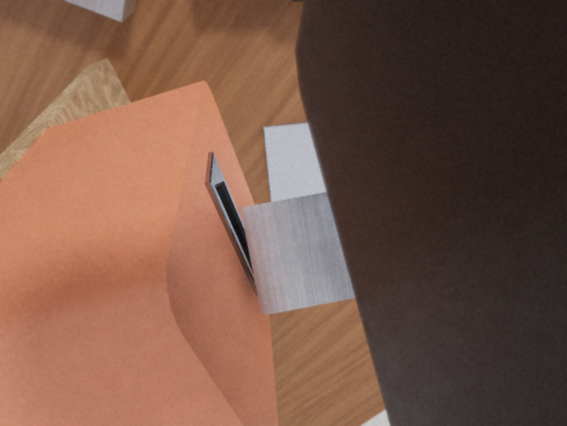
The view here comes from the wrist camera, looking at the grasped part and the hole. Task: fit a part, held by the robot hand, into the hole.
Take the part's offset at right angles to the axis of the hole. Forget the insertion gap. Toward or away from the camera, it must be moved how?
Away from the camera
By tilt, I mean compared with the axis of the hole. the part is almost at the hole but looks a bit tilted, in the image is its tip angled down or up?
its tip is angled up.
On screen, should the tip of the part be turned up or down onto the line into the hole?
down
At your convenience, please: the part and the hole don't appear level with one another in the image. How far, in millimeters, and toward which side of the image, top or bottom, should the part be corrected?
Toward the top, 10.6 mm
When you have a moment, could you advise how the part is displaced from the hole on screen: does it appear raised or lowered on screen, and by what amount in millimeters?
Lowered, 10.6 mm
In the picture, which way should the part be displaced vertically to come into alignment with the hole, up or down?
Up
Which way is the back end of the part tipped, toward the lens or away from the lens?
Away from the lens
